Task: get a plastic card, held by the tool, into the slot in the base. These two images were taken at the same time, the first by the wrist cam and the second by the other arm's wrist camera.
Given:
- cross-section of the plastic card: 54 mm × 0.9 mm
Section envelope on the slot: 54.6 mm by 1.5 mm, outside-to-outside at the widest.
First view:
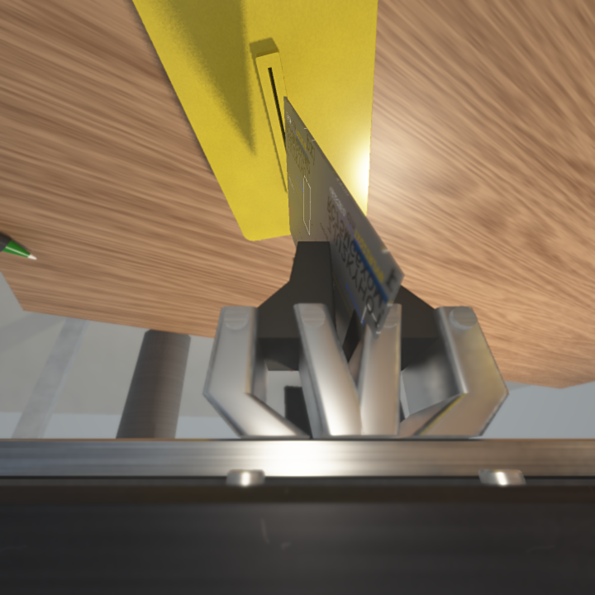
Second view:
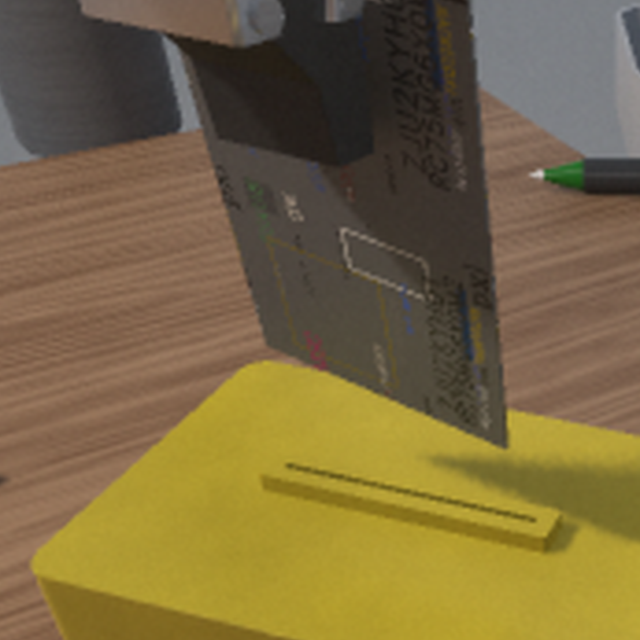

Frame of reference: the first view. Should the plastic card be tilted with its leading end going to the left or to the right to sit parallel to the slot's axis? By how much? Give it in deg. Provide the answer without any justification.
Right, 9.4°
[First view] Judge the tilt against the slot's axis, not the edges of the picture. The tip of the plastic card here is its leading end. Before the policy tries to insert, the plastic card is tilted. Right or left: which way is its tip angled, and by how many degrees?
Left, 9.4 degrees
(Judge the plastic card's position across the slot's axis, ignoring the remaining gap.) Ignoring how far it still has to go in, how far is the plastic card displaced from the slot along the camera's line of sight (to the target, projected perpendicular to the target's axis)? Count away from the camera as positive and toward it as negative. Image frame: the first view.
+1.9 mm
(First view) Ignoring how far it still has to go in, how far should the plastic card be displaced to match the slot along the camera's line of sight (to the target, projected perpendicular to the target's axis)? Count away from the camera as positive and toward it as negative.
-1.9 mm
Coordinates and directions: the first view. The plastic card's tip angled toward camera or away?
away
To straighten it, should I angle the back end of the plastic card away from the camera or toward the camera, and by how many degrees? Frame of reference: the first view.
Away from the camera, 6.1 degrees
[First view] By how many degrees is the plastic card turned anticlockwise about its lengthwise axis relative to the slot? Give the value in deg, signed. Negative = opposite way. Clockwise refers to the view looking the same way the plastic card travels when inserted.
-10.0
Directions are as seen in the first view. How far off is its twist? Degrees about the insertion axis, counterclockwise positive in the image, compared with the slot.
-10.0
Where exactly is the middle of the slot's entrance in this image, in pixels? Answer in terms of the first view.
[285, 142]
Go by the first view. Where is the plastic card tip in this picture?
[288, 175]
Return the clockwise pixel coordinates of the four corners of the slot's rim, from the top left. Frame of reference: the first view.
[268, 70], [272, 69], [297, 191], [294, 192]
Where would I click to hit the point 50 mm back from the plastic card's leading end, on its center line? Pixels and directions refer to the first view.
[320, 254]
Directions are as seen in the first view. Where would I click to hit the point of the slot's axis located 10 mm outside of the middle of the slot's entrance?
[285, 154]
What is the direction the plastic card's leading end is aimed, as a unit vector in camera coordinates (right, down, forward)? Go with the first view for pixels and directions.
[-0.22, -0.75, 0.62]
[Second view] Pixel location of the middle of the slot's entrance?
[408, 492]
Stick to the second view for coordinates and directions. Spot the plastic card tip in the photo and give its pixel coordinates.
[384, 395]
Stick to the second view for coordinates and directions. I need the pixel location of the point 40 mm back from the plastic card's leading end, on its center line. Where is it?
[349, 220]
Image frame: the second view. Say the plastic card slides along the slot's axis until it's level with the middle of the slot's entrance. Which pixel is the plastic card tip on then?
[399, 490]
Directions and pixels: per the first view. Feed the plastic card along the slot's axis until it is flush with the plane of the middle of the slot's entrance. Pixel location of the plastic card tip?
[286, 146]
